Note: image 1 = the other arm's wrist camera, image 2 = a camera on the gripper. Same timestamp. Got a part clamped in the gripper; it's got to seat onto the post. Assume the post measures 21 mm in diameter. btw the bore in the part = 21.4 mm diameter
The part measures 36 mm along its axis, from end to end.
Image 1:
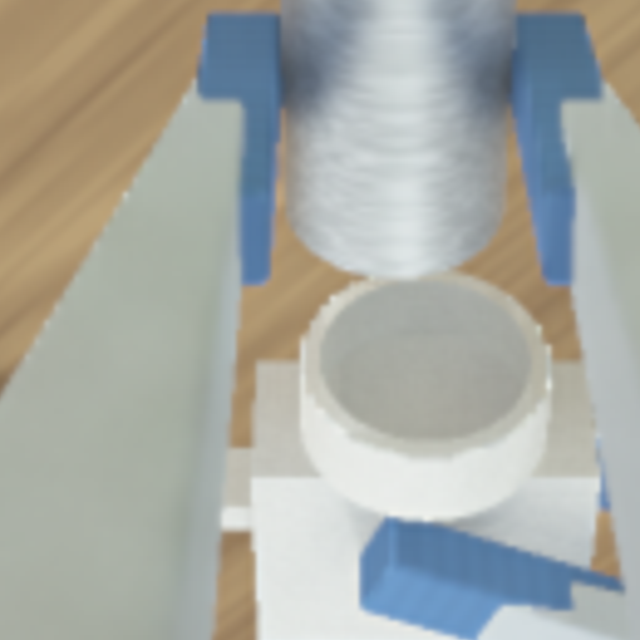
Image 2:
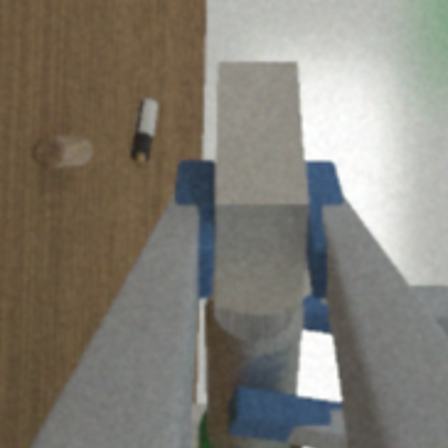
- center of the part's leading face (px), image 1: (425, 357)
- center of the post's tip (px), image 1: (394, 213)
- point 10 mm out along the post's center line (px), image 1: (392, 289)
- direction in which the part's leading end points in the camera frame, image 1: [0.00, -0.85, -0.53]
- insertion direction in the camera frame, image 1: [0.00, -0.85, -0.53]
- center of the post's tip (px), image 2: (254, 305)
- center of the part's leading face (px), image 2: (256, 259)
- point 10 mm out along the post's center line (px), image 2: (255, 275)
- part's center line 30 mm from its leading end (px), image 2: (259, 151)
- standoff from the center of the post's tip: 19.5 mm
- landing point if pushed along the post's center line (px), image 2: (254, 319)
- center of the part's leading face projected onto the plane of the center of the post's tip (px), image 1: (429, 214)
